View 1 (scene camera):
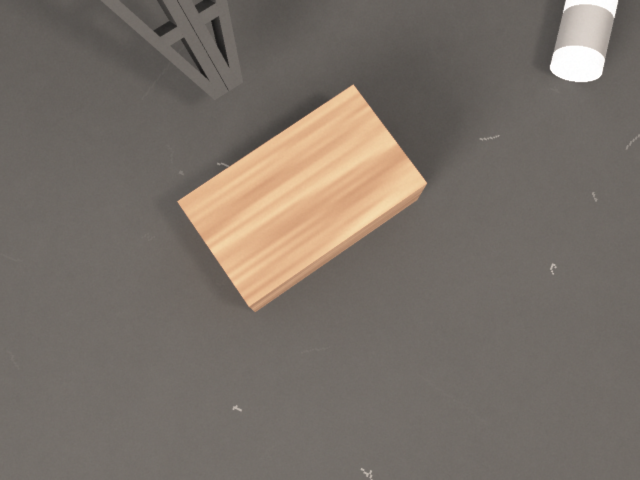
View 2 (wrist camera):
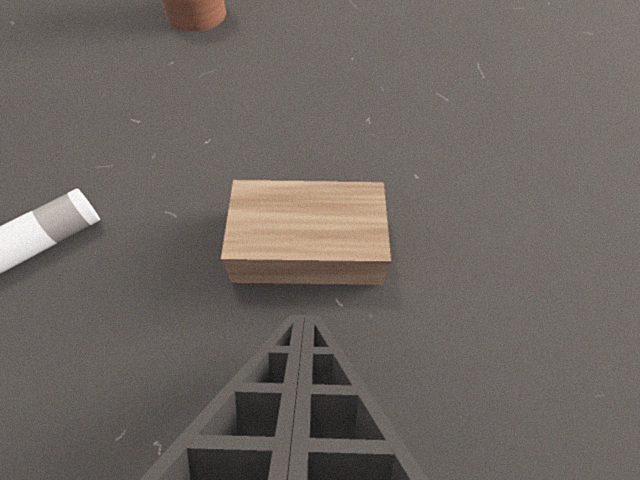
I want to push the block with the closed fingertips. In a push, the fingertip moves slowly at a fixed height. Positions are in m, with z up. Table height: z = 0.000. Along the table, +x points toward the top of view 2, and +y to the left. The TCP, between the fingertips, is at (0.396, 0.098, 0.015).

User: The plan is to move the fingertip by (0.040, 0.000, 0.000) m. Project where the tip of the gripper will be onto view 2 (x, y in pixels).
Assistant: (306, 230)

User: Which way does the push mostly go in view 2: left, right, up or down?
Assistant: up

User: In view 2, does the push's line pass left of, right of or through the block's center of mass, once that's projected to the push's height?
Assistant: Through it

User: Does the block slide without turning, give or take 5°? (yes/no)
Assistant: yes

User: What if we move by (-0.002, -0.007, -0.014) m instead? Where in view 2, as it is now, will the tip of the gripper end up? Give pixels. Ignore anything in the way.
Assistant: (323, 344)

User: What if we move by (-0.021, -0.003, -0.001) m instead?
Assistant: (313, 392)
